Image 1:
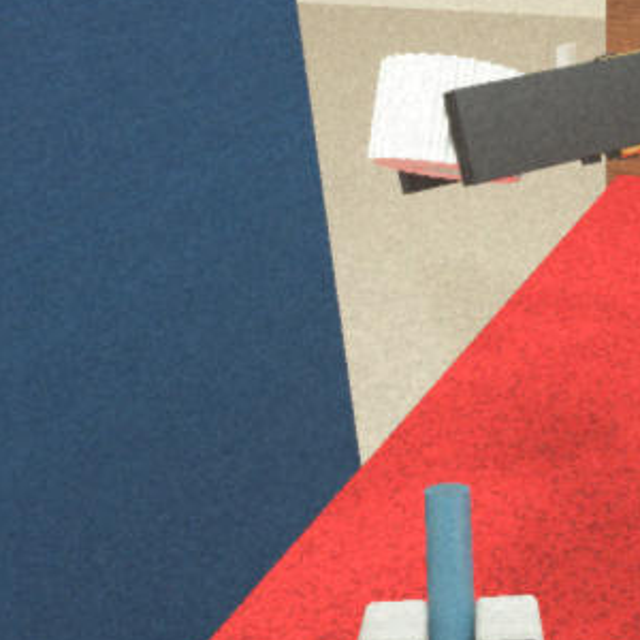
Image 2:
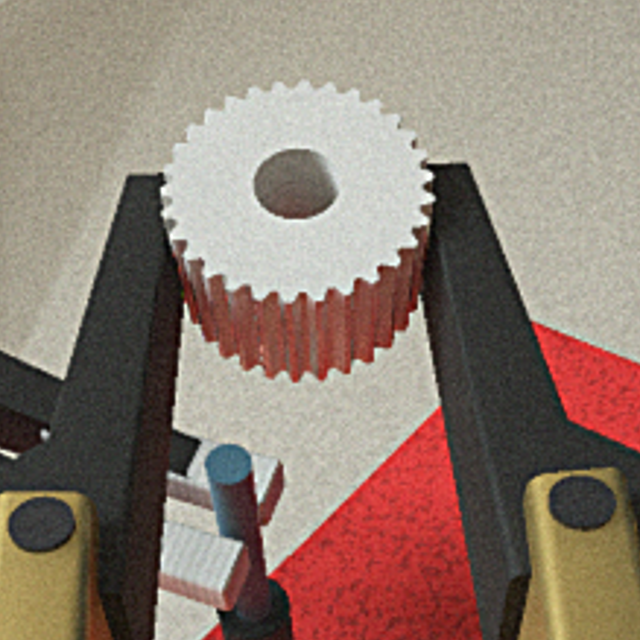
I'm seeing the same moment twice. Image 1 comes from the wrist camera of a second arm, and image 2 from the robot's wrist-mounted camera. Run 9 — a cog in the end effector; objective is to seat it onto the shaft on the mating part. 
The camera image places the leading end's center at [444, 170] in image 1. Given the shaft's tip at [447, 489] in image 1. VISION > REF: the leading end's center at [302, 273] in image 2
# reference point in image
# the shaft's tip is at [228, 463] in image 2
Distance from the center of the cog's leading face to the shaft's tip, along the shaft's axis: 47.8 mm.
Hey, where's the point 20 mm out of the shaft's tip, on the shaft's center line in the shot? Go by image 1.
[442, 353]
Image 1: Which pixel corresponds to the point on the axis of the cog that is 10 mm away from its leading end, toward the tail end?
[453, 110]
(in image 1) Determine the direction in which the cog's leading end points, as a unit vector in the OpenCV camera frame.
[-0.13, 0.99, -0.09]
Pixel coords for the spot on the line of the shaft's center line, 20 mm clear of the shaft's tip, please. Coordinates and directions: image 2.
[215, 384]
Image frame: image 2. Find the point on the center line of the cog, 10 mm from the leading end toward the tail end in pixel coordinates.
[298, 220]
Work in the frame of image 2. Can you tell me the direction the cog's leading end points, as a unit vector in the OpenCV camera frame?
[-0.01, 0.59, 0.81]
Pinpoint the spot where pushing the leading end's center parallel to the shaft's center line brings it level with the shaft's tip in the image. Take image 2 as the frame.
[311, 494]
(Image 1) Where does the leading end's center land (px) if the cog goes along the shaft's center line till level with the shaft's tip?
[454, 465]
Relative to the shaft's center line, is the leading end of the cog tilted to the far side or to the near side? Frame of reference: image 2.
far side
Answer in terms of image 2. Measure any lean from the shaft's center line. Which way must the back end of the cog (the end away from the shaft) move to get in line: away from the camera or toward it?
Away from the camera
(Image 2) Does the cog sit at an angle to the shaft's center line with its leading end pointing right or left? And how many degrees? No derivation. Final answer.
1.4 degrees right
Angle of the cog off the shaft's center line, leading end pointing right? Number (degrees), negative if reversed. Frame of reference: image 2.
1.4
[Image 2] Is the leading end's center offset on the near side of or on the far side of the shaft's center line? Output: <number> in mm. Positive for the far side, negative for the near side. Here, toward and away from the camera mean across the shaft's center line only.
-6.4
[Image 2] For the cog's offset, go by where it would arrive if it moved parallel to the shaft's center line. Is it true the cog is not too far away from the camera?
Yes
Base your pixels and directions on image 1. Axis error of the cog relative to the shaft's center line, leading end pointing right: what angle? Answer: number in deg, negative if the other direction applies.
-9.6
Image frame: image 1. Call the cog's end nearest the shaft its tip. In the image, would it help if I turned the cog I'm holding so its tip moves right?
Yes
